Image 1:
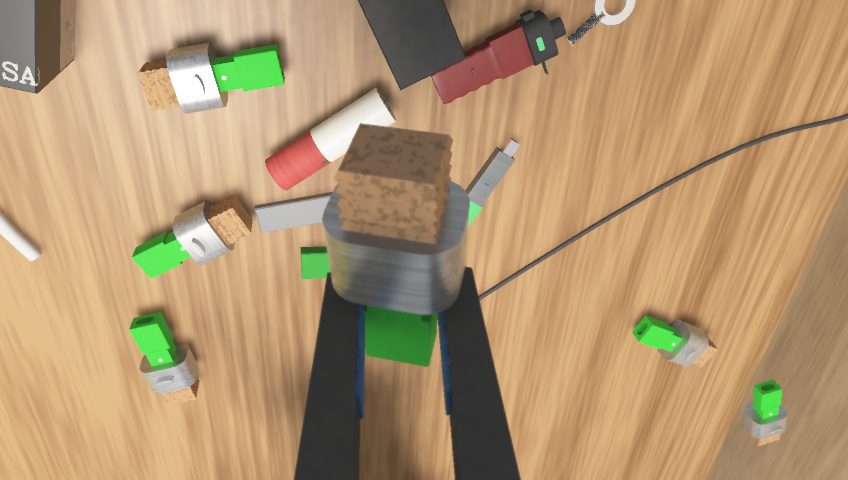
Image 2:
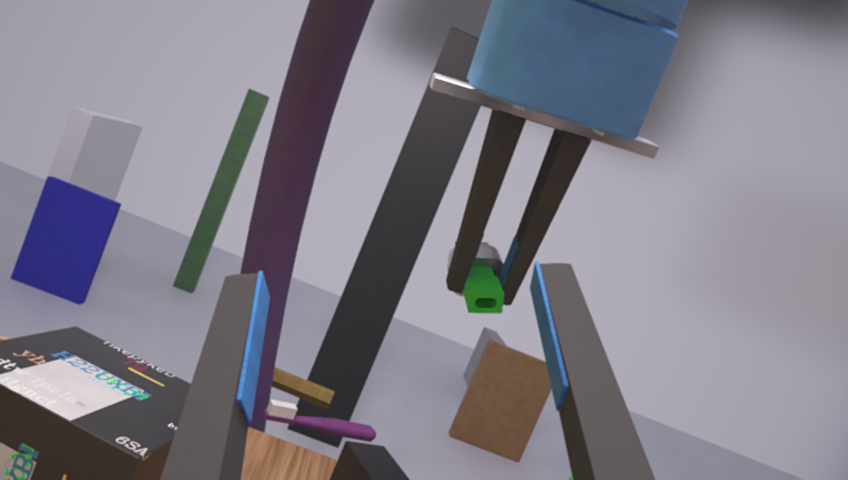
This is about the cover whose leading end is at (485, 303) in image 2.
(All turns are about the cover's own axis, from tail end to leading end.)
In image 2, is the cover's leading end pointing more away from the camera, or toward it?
toward

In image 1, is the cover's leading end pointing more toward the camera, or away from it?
away

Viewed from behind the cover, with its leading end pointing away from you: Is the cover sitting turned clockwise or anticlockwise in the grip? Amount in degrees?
14.8° clockwise
